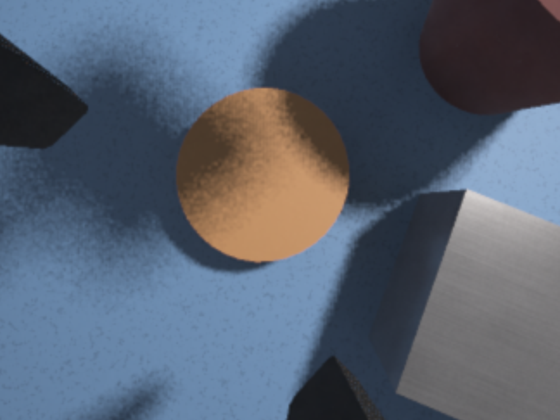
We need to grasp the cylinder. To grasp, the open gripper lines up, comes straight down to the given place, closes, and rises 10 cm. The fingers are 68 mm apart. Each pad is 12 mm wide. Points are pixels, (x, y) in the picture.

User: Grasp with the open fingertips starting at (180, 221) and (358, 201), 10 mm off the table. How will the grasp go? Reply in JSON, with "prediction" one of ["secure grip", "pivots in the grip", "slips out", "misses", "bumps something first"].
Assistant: {"prediction": "secure grip"}
